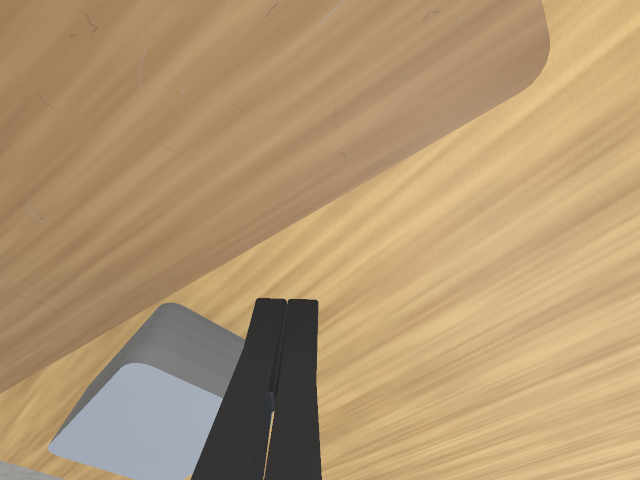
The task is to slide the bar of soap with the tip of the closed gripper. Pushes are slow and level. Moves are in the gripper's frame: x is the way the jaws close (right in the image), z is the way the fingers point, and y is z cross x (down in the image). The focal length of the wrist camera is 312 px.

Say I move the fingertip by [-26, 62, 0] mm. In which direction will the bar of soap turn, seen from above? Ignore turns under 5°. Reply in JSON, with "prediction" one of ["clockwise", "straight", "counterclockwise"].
{"prediction": "clockwise"}

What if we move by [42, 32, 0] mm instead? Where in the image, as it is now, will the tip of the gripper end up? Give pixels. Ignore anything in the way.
[402, 372]

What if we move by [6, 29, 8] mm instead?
[308, 346]

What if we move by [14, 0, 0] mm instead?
[332, 309]

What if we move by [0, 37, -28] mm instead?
[282, 459]

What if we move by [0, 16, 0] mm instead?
[289, 340]
